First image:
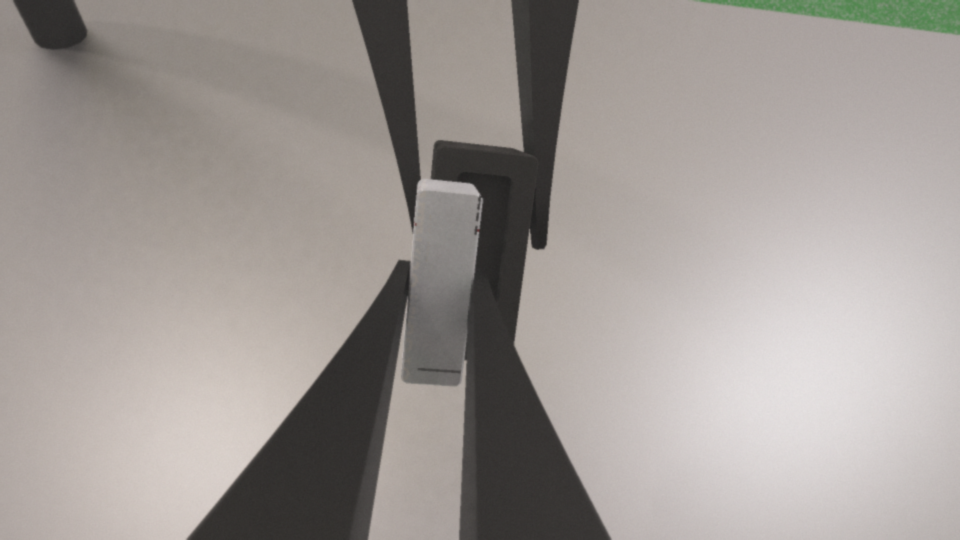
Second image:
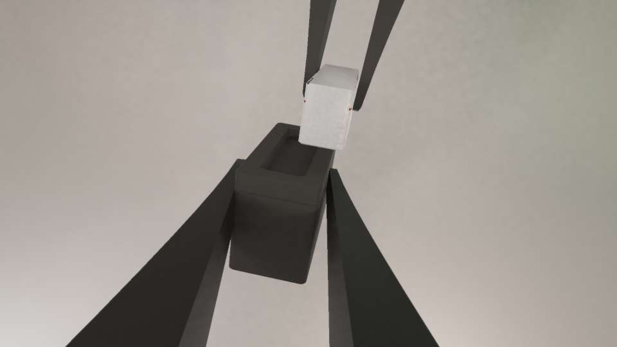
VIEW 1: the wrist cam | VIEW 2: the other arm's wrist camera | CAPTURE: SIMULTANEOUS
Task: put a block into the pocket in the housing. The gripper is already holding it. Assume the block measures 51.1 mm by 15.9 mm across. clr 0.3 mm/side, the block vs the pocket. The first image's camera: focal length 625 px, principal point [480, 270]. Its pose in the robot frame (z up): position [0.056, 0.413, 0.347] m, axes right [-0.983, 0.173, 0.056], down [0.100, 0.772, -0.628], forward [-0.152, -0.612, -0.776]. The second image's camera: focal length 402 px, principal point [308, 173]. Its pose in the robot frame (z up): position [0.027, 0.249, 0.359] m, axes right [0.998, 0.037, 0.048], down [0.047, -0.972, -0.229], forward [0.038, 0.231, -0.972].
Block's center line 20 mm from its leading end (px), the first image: [440, 291]
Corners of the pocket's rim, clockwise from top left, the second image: [288, 127], [323, 134], [305, 177], [258, 168]
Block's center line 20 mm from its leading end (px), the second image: [336, 77]
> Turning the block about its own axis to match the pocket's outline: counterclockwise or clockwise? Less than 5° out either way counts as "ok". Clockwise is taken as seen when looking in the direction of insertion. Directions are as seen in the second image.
ok
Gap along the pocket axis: 10.7 mm
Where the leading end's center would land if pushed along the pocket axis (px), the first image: [437, 262]
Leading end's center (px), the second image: [328, 127]
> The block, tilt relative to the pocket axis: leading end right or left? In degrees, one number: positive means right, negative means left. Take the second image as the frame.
0.0
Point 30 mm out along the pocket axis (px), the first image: [486, 287]
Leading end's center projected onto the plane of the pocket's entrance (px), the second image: [324, 152]
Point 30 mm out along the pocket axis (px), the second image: [305, 74]
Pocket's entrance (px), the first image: [476, 260]
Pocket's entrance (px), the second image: [295, 148]
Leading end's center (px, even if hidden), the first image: [438, 271]
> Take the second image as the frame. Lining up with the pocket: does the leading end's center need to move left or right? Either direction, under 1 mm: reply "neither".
Left
